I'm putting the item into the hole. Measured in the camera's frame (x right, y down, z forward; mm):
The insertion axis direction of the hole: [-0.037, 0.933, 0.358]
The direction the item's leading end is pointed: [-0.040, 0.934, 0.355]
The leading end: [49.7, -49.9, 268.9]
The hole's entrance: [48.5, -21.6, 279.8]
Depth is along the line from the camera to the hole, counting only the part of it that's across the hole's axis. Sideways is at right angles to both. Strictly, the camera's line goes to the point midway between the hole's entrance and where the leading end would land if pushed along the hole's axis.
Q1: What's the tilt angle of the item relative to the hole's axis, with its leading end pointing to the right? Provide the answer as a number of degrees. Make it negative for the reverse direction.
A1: 0

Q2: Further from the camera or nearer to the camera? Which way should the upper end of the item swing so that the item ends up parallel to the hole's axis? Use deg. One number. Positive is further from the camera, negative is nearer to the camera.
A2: 0

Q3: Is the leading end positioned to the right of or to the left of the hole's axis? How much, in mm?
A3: 0.0 mm
